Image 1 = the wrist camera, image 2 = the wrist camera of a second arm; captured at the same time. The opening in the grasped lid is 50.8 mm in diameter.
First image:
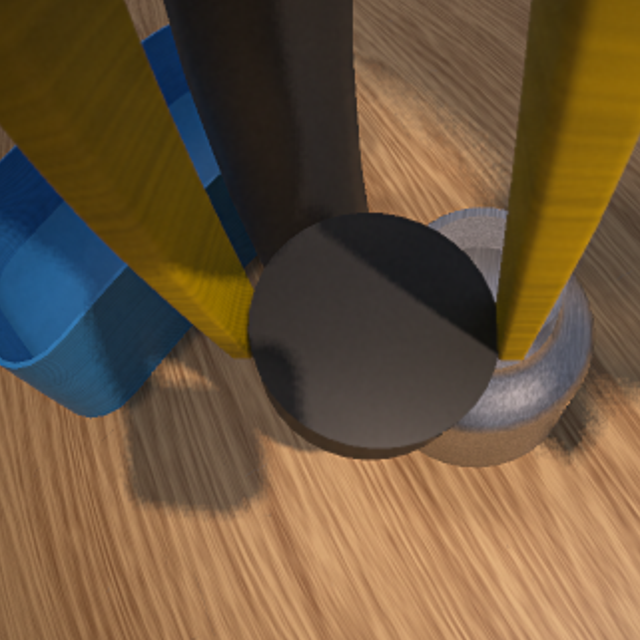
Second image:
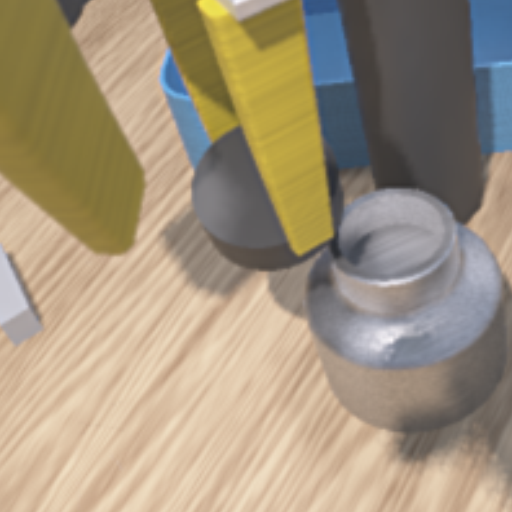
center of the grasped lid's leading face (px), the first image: [368, 349]
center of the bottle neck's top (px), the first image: [485, 268]
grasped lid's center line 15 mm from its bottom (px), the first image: [375, 327]
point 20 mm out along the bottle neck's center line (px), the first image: [489, 226]
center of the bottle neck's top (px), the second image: [390, 232]
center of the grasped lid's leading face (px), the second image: [273, 206]
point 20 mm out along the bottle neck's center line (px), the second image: [383, 195]
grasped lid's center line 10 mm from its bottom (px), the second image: [268, 193]
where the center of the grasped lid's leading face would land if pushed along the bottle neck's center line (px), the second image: [280, 228]
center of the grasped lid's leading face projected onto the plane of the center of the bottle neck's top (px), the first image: [375, 368]

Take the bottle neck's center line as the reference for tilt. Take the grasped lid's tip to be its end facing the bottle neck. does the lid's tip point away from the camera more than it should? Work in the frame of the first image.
yes

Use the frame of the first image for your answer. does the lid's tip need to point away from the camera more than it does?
no

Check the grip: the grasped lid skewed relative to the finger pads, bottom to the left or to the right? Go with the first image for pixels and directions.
left

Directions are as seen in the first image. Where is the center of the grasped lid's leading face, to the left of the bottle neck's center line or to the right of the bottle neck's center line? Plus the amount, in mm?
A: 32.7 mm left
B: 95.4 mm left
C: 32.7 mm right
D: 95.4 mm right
A

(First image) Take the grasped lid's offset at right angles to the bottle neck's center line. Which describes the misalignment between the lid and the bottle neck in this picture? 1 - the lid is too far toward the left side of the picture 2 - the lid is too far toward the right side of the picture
1

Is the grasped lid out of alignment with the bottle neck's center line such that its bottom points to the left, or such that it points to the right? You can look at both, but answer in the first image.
left

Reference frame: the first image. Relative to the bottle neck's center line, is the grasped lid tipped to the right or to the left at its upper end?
right

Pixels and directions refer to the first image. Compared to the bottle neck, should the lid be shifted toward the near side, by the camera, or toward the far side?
Toward the far side, 30.1 mm.

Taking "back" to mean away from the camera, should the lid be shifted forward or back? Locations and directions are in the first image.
back
